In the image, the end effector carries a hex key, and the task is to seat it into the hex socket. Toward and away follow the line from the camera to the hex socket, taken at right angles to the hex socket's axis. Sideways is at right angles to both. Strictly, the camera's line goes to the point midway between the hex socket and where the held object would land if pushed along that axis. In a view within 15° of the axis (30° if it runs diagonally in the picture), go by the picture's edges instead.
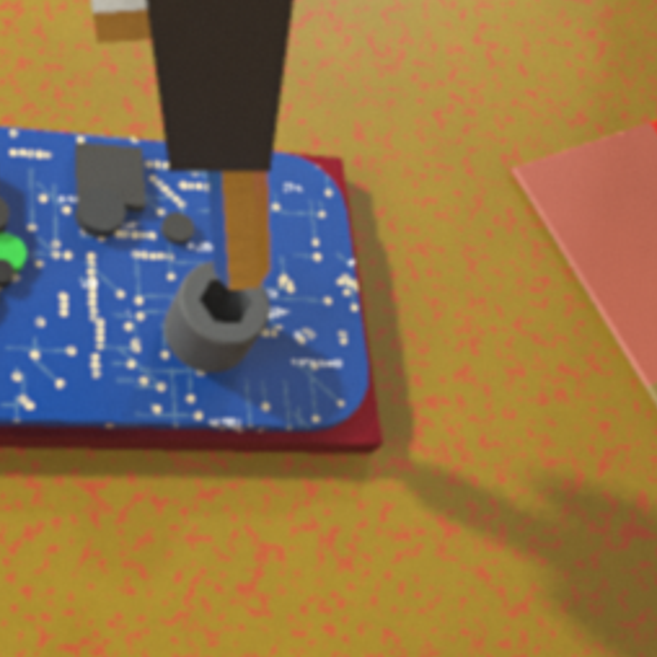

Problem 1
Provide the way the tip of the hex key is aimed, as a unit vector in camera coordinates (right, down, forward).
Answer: [0.05, 0.65, 0.76]
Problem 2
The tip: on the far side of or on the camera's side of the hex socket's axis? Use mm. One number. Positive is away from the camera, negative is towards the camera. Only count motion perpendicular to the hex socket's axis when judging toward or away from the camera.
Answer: 0
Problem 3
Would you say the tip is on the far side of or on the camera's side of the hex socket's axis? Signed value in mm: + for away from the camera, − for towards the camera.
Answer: 0
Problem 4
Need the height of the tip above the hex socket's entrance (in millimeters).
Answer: 8 mm
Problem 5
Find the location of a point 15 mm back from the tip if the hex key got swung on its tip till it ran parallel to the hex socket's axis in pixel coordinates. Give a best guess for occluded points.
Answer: (275, 219)
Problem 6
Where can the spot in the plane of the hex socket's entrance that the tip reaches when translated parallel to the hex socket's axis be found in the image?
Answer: (226, 301)
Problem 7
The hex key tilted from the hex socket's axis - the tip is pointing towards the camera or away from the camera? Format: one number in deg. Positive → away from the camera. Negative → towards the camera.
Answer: -7
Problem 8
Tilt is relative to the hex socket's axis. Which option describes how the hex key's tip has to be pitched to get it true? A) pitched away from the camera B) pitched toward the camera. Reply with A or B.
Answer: A
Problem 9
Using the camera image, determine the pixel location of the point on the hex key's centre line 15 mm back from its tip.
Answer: (238, 192)
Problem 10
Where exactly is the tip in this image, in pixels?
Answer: (242, 274)
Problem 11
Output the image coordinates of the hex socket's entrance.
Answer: (226, 301)
